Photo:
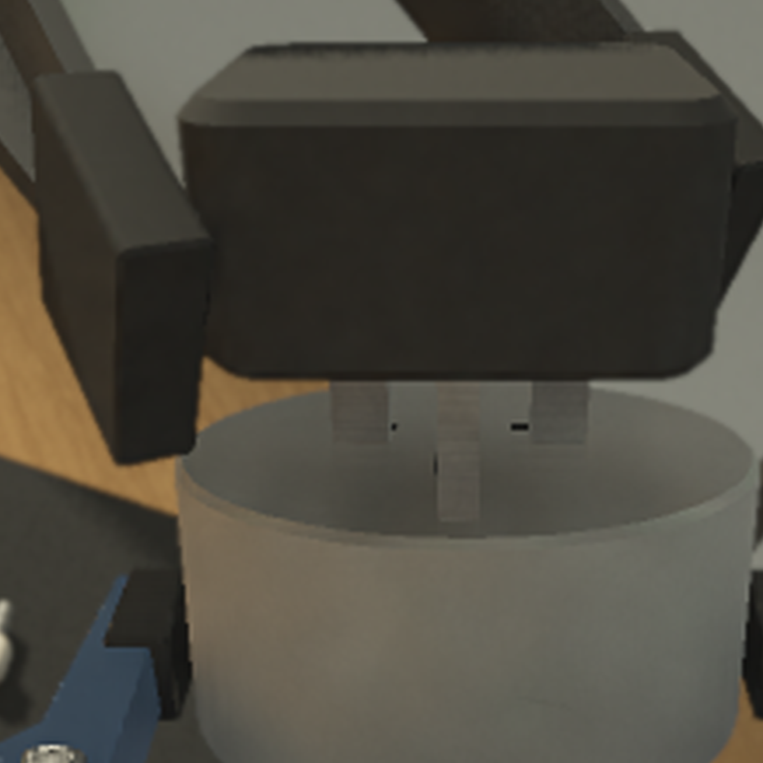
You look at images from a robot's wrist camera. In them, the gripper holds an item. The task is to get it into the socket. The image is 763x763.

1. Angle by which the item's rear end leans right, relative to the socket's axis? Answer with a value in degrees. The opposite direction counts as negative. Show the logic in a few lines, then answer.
Leading end at x=459, y=474
30 mm back along its center line: x=458, y=185
If it were straight, that would be at x=458, y=179
The difference has a component of 0.4 px left
At about 10.43 px/mm, that's 0.4 / 10.43 = 0.0 mm
Its rear end leans asin(0.0 / 30) = 0° that way
Final answer: 0
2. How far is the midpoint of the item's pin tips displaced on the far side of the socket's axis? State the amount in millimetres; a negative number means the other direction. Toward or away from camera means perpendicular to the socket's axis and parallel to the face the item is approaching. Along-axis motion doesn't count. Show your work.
Leading end at x=459, y=474, socket at x=453, y=446
Gap along the axis ≈ 4.3 mm
Pushed straight in, it lands at x=459, y=512
Its miss has a component of 65.7 px to the near side
Scale that way ≈ 2.55 px/mm
Offset = 65.7 / 2.55 = 25.8 mm
Final answer: -25.8
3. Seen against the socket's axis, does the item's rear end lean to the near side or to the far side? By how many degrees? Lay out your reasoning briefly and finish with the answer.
If it were straight, the item would be seen about 73° from end-on
It's seen about 65° from end-on
Its rear end leans 73 - 65 = 8° to the near side, so its leading end points to the far side
Final answer: 8 degrees to the near side
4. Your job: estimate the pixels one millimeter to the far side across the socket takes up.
2.2
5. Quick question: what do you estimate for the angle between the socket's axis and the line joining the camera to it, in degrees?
74
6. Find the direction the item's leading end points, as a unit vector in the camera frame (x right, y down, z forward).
[0.00, 0.87, 0.50]
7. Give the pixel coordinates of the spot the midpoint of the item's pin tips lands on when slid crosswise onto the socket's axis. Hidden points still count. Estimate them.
x=453, y=413
